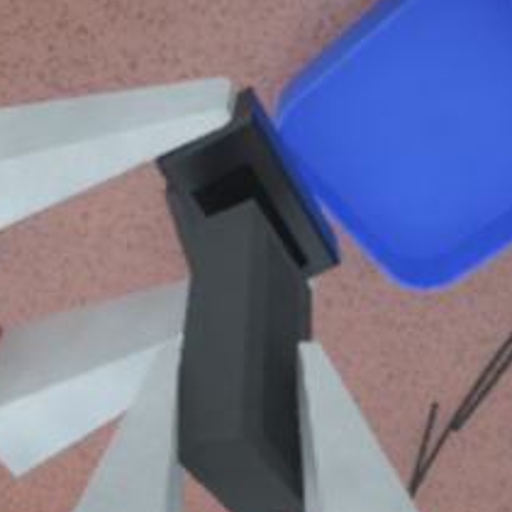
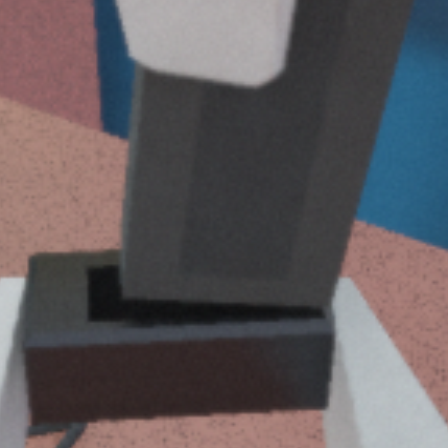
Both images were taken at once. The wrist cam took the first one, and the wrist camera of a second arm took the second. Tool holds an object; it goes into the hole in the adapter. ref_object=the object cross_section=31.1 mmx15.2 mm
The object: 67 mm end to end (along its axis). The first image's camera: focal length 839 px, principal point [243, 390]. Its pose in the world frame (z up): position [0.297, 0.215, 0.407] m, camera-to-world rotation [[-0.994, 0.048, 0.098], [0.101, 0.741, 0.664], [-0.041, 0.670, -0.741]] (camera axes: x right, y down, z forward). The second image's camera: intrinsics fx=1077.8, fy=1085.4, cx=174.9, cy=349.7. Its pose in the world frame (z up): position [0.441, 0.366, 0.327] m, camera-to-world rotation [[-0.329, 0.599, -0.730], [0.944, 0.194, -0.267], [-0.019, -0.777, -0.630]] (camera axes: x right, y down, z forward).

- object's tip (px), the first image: [256, 255]
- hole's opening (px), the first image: [252, 229]
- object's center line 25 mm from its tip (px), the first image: [252, 329]
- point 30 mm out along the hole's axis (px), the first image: [255, 300]
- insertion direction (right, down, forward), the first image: [-0.02, -0.66, 0.75]
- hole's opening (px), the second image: [190, 288]
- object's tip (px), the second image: [222, 271]
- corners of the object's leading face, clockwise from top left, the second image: [119, 235], [315, 246], [330, 309], [121, 299]
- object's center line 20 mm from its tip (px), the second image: [242, 158]
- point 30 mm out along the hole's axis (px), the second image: [189, 104]
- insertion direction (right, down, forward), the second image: [0.01, 0.81, 0.58]
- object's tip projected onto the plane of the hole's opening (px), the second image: [222, 292]
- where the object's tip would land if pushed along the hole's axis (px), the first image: [255, 247]
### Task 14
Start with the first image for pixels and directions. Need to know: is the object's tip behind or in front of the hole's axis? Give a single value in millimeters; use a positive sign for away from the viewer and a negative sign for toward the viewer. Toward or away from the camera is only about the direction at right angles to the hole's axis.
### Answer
5
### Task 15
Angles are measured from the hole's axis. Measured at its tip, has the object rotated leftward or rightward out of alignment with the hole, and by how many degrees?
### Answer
Rightward, 4°
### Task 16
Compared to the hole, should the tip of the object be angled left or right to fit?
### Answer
Left.
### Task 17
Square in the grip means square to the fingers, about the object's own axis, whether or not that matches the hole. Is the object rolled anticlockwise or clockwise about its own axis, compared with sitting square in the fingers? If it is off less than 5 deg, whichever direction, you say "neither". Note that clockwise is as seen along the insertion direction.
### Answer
anticlockwise
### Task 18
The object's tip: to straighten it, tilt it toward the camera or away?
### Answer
Away, by 9°.
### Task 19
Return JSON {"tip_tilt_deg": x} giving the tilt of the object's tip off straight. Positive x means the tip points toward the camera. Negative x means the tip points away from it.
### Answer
{"tip_tilt_deg": 9}
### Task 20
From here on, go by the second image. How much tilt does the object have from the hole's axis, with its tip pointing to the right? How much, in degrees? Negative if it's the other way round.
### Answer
-7
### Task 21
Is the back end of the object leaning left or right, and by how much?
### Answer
Right, 7°
